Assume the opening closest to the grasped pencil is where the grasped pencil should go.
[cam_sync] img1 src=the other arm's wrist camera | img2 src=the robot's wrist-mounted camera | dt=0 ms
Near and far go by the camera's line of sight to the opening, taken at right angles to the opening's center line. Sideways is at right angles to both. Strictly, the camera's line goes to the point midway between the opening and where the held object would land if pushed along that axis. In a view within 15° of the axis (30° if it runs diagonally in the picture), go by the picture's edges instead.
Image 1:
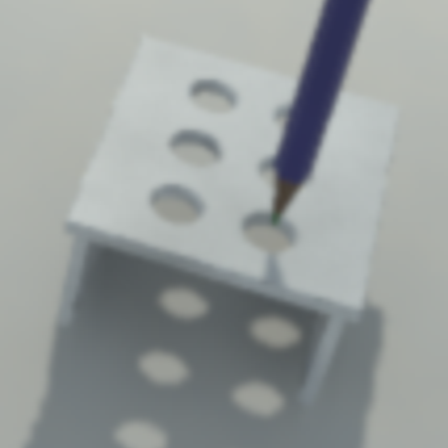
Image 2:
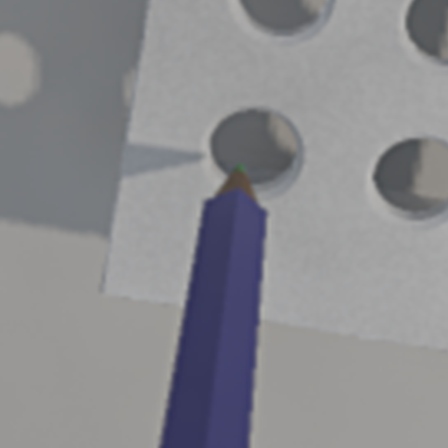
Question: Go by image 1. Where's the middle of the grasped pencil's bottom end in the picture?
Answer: [274, 224]
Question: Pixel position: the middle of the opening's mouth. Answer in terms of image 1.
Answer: [269, 232]
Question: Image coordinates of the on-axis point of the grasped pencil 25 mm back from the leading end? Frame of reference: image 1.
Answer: [304, 132]
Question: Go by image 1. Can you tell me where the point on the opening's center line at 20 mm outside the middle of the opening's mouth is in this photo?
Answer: [293, 160]
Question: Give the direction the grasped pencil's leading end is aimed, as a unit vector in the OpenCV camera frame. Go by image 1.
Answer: [-0.07, 0.76, 0.64]
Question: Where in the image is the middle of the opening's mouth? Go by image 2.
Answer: [252, 154]
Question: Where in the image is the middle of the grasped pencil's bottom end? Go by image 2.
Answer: [239, 166]
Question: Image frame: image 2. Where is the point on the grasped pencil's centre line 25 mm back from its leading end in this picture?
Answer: [226, 269]
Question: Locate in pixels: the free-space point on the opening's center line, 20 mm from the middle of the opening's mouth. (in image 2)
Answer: [242, 229]
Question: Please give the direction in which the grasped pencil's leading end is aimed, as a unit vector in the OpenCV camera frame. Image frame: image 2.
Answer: [-0.01, -0.24, 0.97]
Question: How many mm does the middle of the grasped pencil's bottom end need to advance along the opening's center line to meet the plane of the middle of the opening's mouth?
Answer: 3.5 mm
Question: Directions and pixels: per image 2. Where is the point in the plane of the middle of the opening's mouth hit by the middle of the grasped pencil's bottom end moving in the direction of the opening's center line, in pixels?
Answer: [241, 155]
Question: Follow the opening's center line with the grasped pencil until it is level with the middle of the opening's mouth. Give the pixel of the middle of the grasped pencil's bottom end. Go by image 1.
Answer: [270, 236]
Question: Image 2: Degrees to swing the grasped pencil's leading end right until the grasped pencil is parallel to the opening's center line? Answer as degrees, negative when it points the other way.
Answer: 0
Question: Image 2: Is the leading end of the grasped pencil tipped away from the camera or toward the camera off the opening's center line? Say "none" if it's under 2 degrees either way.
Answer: none
